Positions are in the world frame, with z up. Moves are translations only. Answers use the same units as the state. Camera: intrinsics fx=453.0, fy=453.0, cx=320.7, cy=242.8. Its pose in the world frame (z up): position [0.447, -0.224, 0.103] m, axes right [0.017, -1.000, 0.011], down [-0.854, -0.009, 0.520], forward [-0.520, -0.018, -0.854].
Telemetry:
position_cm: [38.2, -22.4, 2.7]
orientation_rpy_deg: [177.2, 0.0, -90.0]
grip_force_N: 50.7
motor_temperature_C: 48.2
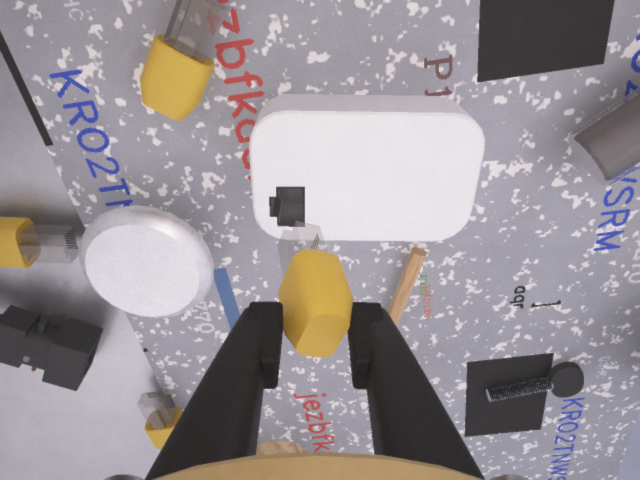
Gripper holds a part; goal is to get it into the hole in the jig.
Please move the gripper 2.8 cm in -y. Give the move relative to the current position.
[0.0, -2.8, 0.0]
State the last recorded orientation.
[177.2, 0.0, -90.0]
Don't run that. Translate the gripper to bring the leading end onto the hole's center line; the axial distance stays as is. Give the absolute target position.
[38.1, -22.1, 2.7]
